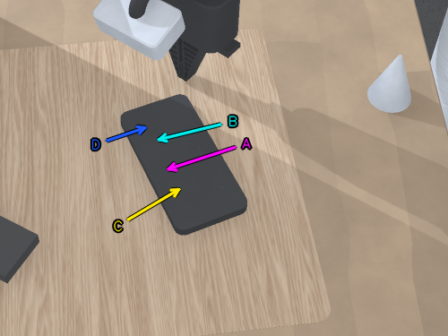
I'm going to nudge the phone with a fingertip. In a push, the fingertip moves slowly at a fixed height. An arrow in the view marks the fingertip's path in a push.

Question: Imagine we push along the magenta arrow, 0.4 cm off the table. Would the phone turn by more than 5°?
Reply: Yes
